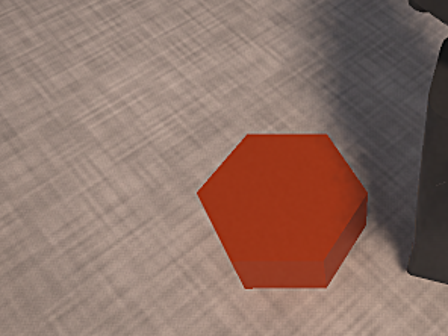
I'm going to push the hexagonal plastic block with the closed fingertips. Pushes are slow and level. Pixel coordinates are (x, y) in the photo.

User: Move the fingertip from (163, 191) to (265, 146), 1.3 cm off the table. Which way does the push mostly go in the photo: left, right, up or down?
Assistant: right

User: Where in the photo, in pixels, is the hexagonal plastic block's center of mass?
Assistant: (286, 210)

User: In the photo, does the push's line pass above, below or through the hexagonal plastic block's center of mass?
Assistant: Above it

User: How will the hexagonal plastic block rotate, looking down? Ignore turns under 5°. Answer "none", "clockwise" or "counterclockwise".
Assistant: clockwise
